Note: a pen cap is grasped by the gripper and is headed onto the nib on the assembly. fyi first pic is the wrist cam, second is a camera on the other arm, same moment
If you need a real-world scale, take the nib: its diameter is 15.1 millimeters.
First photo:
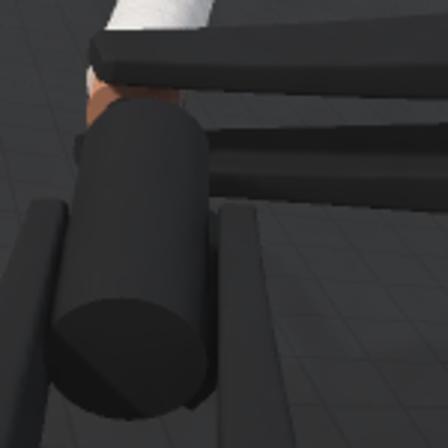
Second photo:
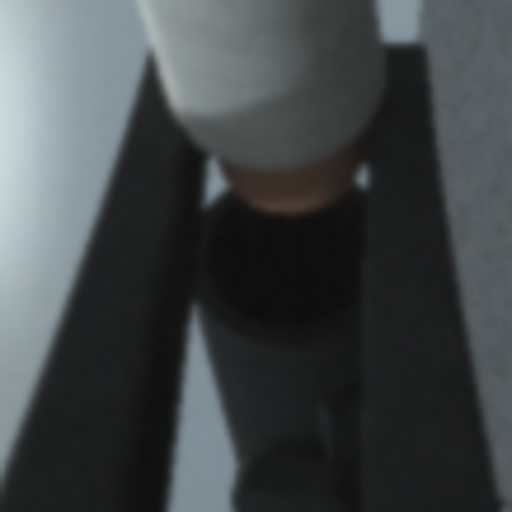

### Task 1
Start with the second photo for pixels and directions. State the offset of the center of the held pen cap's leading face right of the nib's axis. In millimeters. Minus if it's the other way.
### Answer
-2
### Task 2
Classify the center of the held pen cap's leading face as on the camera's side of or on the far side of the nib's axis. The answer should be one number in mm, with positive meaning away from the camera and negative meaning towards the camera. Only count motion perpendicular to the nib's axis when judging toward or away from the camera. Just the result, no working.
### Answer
-5
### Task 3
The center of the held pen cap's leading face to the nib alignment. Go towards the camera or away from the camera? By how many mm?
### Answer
Away, 5 mm
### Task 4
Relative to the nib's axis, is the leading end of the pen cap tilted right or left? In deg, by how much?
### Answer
Right, 2 degrees
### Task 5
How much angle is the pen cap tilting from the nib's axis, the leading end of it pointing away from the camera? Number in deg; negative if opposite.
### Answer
+5
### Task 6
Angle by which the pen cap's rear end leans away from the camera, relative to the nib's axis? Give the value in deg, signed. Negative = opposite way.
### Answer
-5
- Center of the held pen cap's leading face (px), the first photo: [146, 152]
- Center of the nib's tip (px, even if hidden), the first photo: [118, 140]
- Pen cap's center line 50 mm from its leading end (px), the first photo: [125, 360]
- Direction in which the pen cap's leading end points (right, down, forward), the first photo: [0.00, -0.36, 0.93]
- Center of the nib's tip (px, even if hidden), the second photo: [301, 185]
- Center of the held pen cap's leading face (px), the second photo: [291, 252]
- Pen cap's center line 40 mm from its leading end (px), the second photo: [325, 442]
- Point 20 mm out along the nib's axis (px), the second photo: [322, 278]
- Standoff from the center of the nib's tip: 4 mm
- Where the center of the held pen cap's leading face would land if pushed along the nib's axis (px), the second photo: [287, 233]
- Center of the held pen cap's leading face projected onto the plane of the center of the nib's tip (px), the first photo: [150, 140]
